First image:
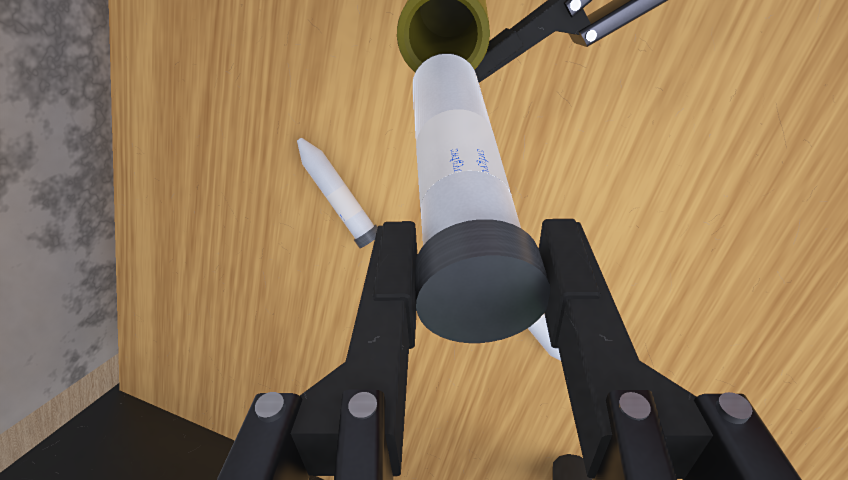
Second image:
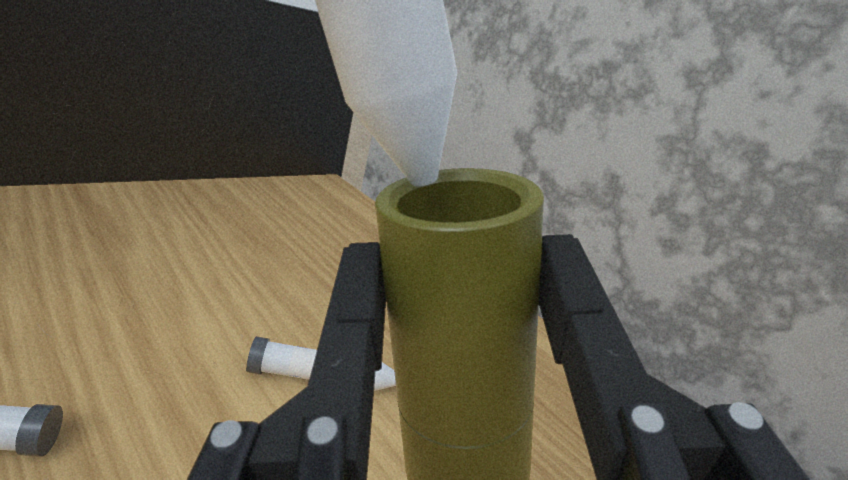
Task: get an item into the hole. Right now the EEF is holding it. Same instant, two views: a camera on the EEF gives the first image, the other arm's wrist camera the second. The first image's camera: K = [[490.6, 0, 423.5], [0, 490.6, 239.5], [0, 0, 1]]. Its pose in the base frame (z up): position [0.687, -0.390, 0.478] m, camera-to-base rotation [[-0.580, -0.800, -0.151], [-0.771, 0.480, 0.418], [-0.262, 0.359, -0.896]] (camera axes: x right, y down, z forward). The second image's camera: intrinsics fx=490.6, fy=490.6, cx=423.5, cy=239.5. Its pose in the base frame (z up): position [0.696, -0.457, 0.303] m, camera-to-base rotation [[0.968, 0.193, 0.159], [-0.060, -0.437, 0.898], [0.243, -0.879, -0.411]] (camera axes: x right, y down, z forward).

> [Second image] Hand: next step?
Tilt the item's back end 10° right, pivoting on its tip. Move the item 8 mm right and 6 mm closer to the camera. Then guide it straight in.
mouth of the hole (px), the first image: (442, 36)
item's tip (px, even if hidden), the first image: (440, 61)
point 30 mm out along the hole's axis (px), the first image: (439, 57)
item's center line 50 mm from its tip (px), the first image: (451, 122)
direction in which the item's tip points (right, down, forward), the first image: [-0.05, -0.68, 0.73]
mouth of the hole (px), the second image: (458, 193)
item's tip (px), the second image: (424, 180)
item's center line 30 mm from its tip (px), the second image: (391, 50)
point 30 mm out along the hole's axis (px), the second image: (453, 53)
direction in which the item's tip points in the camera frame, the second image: [0.23, 0.86, 0.45]
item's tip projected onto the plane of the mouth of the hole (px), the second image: (425, 186)
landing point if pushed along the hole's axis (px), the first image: (440, 60)
